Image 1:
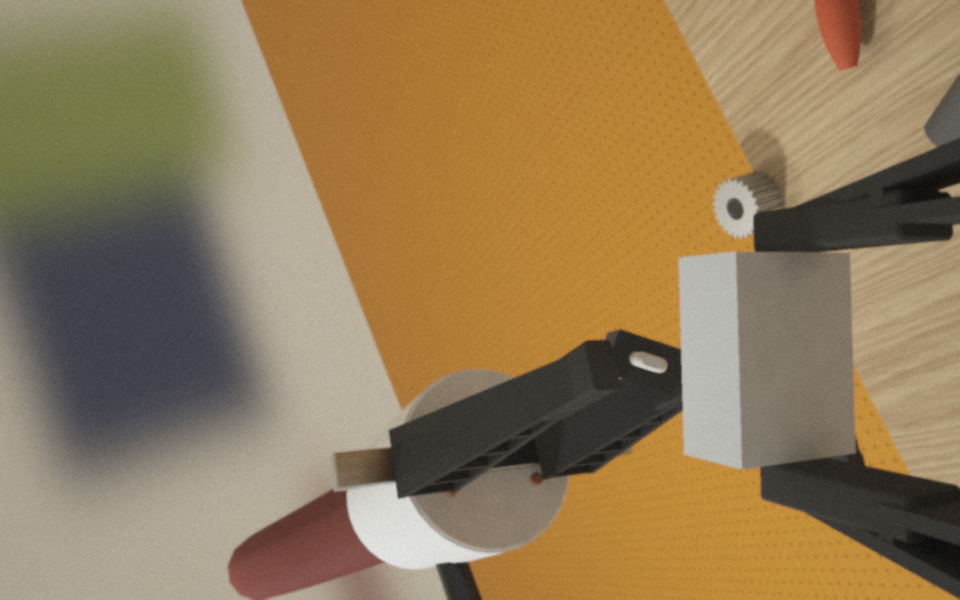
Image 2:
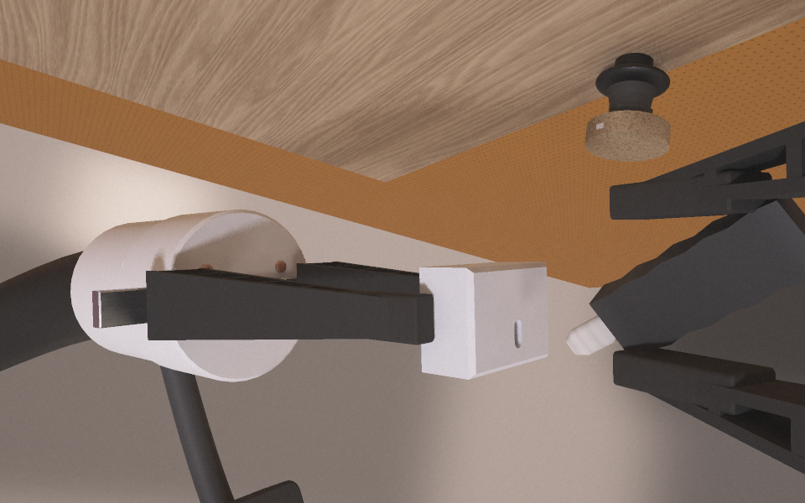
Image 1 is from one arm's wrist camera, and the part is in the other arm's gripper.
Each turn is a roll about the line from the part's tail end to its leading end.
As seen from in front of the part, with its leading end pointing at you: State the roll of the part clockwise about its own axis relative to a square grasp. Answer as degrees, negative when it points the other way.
22
